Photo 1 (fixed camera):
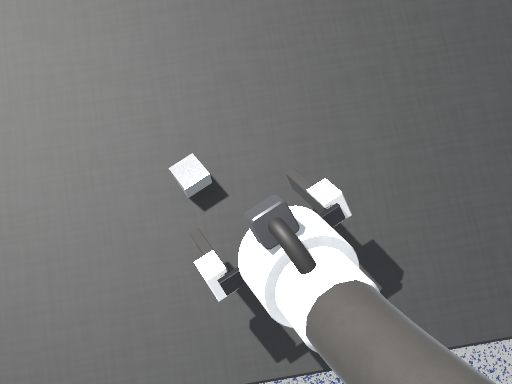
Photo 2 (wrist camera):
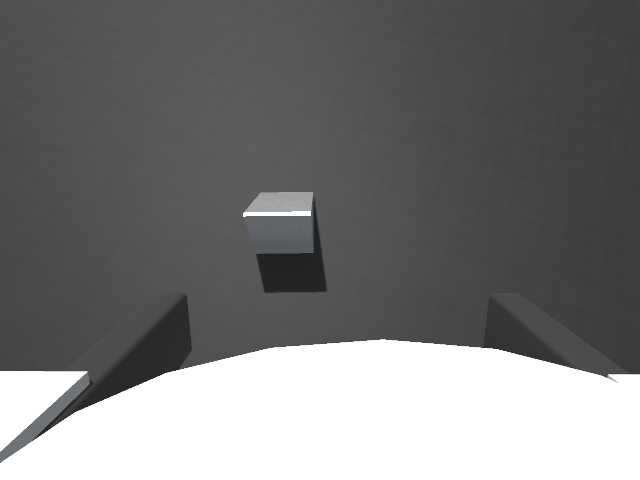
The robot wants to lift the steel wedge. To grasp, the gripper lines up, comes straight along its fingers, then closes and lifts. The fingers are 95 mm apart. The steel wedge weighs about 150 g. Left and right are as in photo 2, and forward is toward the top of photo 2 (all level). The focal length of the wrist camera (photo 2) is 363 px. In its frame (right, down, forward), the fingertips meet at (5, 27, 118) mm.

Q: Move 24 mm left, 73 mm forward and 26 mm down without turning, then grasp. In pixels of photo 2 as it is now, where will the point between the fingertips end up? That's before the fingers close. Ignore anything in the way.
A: (282, 194)

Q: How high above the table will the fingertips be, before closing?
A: 15 mm

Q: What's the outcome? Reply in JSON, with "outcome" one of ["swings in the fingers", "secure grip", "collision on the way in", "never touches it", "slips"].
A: {"outcome": "secure grip"}

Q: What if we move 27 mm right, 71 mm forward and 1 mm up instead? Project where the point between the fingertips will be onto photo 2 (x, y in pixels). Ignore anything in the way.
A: (395, 159)

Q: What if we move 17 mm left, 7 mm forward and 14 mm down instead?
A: (289, 316)
